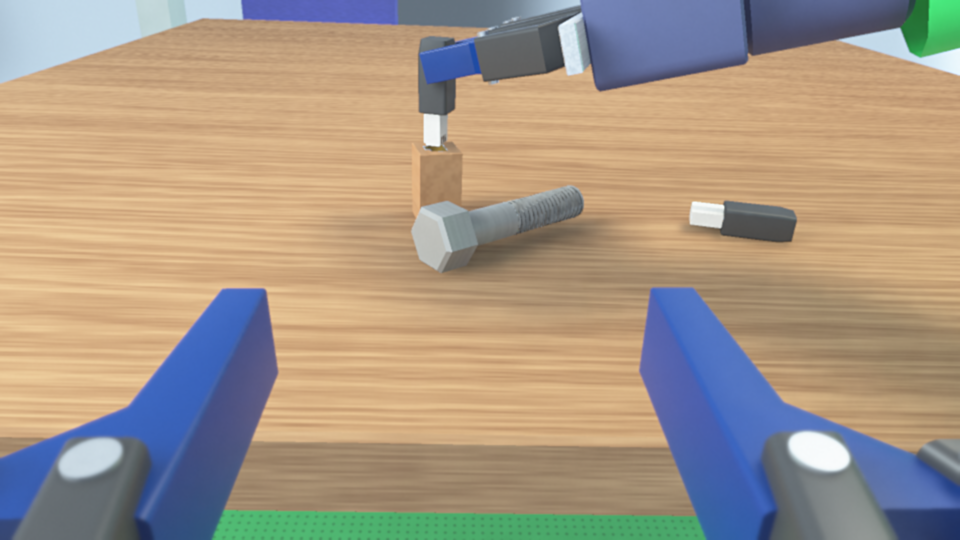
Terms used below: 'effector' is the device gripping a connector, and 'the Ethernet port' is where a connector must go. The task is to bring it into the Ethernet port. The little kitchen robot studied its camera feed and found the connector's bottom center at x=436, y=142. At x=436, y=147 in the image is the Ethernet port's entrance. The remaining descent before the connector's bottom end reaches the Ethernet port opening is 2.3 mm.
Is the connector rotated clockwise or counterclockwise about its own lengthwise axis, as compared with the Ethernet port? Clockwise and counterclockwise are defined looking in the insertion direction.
Clockwise
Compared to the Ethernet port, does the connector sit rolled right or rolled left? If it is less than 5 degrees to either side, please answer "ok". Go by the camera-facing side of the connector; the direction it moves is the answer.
Left
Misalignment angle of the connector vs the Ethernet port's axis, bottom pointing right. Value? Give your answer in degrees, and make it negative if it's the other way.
+0.1
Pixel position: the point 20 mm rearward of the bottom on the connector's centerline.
x=437, y=100
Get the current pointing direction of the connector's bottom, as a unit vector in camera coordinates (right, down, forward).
[-0.03, 0.90, 0.43]
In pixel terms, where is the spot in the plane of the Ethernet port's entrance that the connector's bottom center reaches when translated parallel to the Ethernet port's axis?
x=436, y=147
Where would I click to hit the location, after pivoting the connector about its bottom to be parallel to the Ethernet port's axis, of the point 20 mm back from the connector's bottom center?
x=437, y=100
